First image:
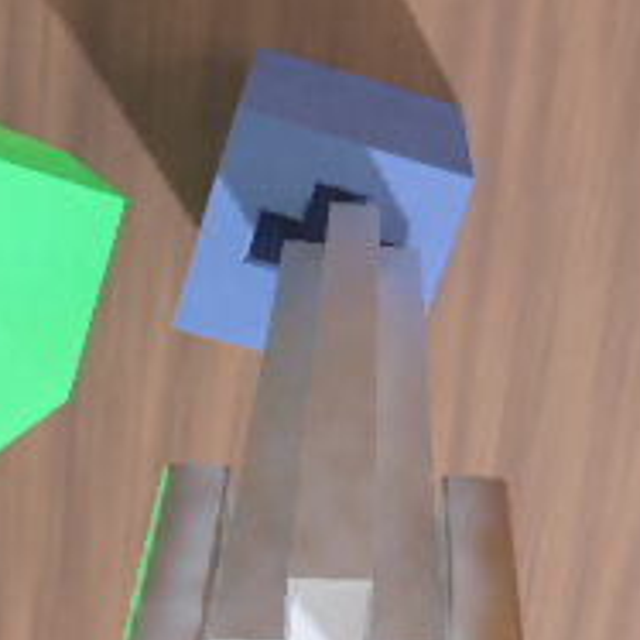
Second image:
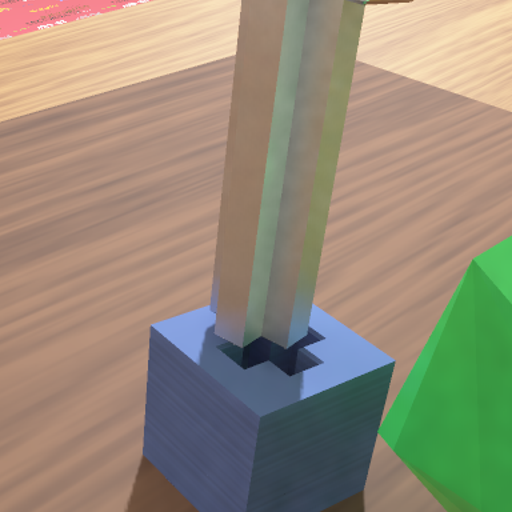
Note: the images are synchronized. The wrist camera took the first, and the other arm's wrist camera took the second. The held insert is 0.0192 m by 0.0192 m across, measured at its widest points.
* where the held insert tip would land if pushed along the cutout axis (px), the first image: [351, 260]
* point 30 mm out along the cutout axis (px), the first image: [309, 350]

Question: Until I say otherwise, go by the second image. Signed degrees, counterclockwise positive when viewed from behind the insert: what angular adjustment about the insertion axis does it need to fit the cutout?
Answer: -13.7

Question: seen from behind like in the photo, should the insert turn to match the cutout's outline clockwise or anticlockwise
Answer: clockwise
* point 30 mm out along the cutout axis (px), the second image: [292, 204]

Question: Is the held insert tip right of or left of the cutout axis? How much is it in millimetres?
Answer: left, 3.3 mm

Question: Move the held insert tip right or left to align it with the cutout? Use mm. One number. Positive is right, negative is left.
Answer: 3.3
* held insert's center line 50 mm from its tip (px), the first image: [339, 452]
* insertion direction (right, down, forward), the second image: [-0.06, 0.80, 0.60]
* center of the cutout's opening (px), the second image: [271, 342]
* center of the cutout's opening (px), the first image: [321, 254]
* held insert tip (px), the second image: [257, 324]
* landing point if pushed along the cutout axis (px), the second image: [256, 332]
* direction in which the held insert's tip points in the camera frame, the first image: [-0.06, -0.29, 0.96]
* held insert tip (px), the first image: [351, 266]

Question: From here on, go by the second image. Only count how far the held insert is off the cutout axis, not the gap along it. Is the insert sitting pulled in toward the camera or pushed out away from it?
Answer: Pushed out away from the camera, 3.0 mm.

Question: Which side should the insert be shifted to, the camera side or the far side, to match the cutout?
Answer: The camera side, 3.0 mm.

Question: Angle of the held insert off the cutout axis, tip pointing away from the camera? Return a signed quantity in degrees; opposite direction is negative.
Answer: 0.0
